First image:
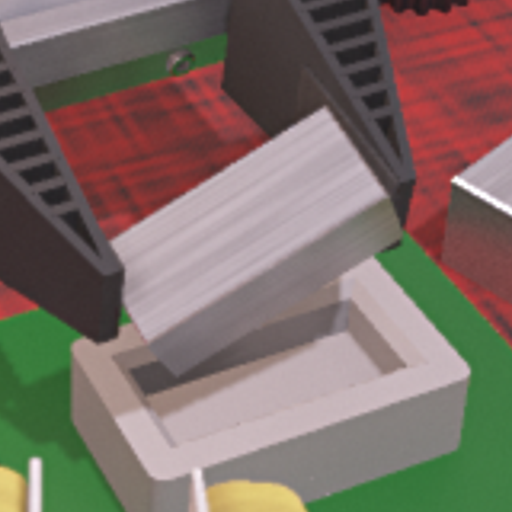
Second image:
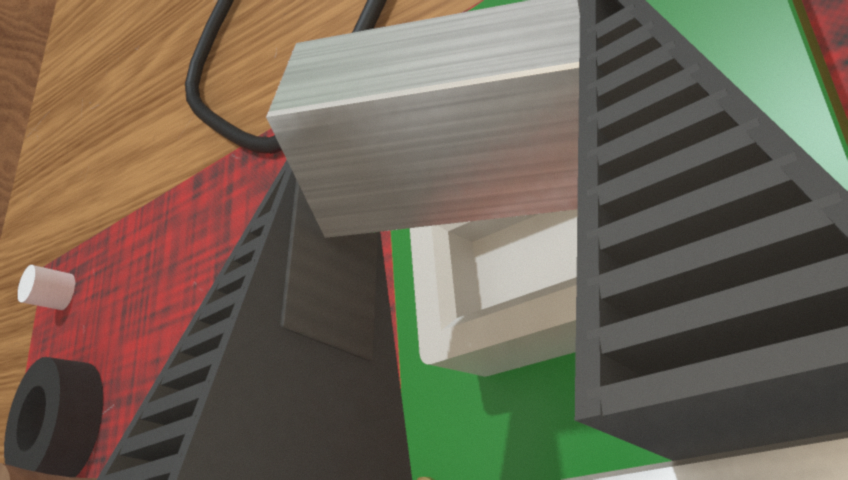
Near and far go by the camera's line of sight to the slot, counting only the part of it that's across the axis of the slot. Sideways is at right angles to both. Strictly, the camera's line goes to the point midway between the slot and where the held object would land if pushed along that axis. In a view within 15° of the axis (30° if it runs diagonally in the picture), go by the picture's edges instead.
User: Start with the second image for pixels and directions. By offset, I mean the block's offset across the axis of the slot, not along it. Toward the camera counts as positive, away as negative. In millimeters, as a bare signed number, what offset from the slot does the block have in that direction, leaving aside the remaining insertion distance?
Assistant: 1.4
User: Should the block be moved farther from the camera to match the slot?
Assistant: Yes
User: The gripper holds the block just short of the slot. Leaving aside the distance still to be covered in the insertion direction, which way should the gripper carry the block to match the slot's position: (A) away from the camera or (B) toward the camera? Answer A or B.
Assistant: A
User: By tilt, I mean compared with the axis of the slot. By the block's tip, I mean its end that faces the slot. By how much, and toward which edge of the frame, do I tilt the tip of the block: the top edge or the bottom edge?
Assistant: 34° toward the top edge
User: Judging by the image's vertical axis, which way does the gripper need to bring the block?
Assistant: Down
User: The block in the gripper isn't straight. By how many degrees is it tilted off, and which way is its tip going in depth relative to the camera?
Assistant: 5°, tip away from the camera
